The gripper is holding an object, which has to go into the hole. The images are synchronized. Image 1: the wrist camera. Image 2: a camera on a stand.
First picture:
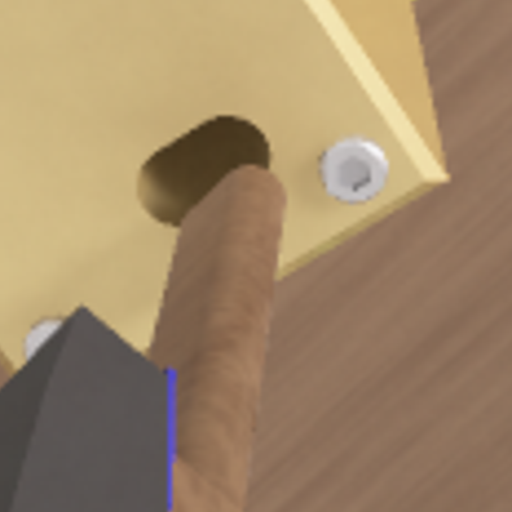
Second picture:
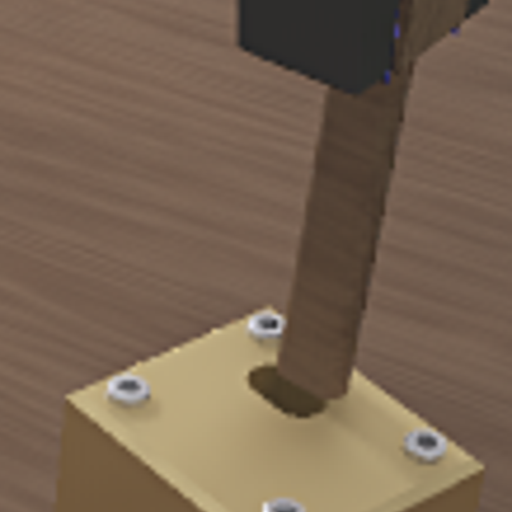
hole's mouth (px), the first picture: (203, 172)
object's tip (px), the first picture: (232, 217)
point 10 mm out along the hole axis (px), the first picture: (199, 220)
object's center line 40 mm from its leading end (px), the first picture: (183, 467)
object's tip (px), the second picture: (312, 376)
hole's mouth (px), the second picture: (286, 390)
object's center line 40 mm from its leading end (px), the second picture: (361, 119)
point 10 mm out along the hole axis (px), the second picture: (296, 326)
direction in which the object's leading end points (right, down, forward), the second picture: [-0.10, 0.78, 0.61]
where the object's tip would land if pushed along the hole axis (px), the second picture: (312, 379)
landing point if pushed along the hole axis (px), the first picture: (232, 215)

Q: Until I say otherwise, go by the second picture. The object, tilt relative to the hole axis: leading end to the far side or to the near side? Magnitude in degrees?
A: far side, 3 degrees

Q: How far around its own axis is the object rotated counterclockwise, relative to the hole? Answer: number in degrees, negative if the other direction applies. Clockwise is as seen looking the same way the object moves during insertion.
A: 14

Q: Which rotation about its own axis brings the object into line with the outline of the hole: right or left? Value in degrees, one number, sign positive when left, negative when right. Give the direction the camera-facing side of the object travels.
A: 14

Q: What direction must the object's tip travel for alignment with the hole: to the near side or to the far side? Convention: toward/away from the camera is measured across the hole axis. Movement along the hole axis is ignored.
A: near side
